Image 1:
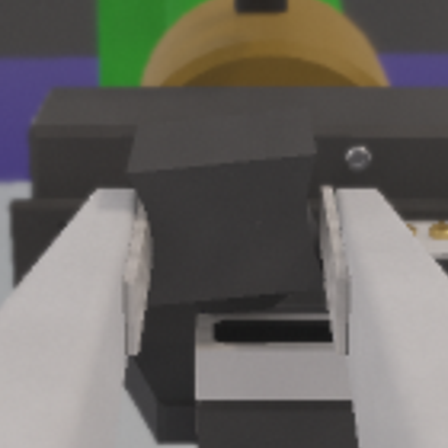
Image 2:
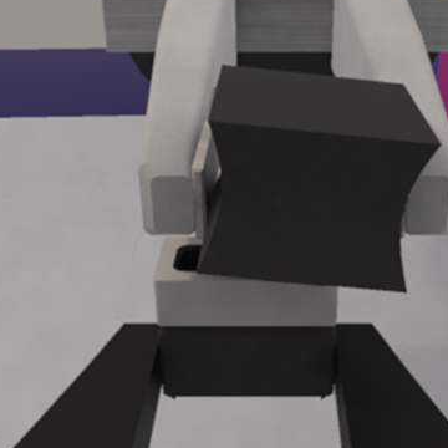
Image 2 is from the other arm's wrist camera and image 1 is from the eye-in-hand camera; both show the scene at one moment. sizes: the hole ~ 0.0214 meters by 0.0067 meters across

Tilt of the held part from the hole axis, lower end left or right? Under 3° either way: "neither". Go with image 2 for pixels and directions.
left

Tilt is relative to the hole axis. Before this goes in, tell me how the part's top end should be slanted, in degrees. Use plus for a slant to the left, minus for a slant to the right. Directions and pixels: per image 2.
+6.2°

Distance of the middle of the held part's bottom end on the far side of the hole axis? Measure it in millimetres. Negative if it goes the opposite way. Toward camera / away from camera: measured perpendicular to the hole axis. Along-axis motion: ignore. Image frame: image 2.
-7.0

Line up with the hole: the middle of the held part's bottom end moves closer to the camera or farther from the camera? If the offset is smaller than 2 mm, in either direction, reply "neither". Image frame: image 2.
farther

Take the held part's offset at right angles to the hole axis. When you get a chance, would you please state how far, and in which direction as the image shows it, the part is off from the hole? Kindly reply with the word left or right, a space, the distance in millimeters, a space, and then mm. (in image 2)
right 6.9 mm

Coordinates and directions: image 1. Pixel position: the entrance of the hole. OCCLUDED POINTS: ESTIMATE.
(288, 331)

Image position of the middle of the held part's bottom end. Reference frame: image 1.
(241, 308)

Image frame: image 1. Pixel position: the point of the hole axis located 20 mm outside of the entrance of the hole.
(290, 206)

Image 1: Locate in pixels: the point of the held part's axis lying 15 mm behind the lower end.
(231, 218)

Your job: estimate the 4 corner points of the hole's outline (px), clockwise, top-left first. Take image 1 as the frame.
(217, 322), (357, 322), (360, 340), (216, 341)

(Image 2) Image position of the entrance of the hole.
(247, 257)

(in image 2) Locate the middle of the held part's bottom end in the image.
(292, 278)

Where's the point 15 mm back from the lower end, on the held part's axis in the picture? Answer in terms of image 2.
(306, 187)

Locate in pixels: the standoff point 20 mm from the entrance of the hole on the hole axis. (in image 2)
(245, 138)

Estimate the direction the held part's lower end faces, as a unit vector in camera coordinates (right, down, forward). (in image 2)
[-0.11, 0.90, 0.41]

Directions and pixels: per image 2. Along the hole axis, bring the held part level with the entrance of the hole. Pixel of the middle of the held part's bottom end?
(292, 282)

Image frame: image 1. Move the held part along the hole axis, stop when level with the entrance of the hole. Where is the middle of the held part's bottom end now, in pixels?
(241, 312)
